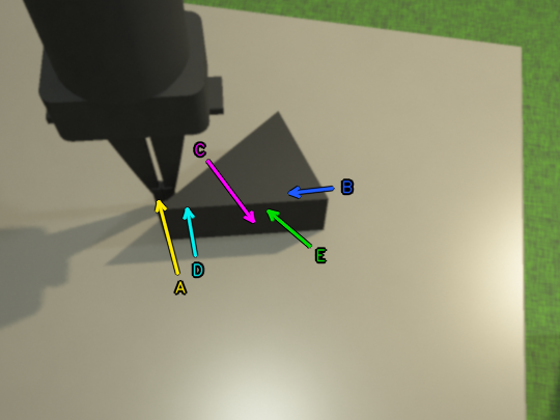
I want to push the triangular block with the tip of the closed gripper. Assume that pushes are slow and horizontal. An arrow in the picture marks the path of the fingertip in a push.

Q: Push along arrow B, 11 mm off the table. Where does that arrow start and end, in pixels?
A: From (332, 188) to (290, 193)

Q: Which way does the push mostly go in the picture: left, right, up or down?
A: left

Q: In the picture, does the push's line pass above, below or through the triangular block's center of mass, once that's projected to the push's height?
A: Through it

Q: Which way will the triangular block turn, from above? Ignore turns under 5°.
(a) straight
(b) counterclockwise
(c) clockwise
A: a
